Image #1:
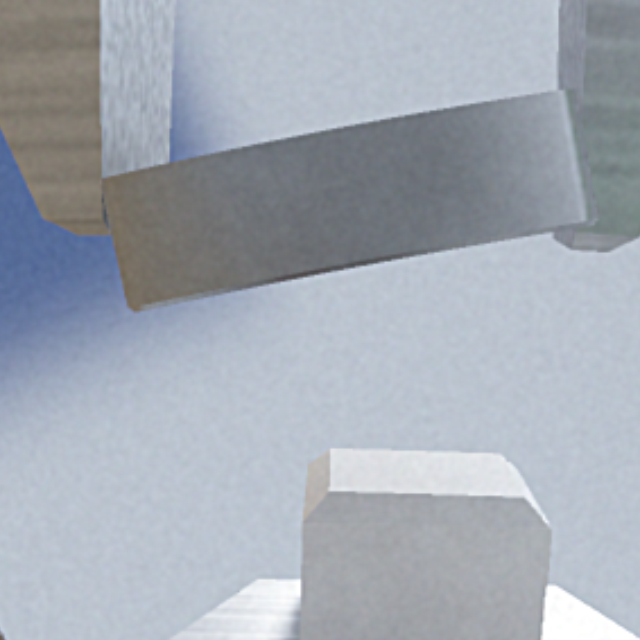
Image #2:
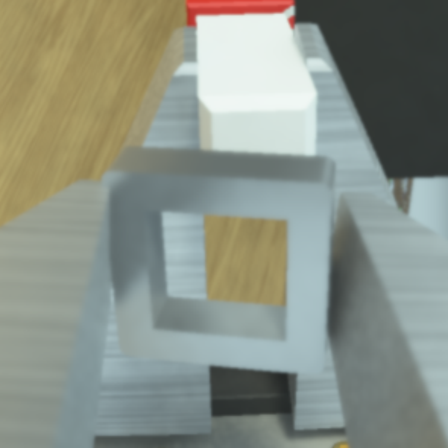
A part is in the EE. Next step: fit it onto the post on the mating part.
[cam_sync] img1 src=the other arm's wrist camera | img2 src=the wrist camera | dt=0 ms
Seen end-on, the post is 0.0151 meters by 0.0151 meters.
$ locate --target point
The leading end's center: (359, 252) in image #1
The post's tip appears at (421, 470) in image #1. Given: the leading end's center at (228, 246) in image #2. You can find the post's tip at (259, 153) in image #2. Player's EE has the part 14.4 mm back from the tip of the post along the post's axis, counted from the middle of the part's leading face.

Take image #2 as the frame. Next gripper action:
Swing the part's back end 13° right, pivoting on its leading end. Move the part 5.1 mm right and 4.6 mm to the near side. Then guide it straight on.
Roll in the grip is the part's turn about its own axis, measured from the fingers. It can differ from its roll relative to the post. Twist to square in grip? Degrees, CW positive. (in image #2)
+6°
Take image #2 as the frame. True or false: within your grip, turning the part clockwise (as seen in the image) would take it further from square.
False
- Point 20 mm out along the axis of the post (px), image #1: (434, 163)
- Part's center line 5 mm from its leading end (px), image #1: (342, 170)
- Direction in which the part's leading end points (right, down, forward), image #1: [0.19, 0.93, 0.30]
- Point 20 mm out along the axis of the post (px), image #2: (272, 229)
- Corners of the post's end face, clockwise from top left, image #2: (211, 112), (305, 109), (303, 193), (214, 196)
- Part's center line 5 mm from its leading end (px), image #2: (220, 268)
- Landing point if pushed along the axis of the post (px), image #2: (224, 190)
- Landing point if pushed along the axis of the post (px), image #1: (351, 488)
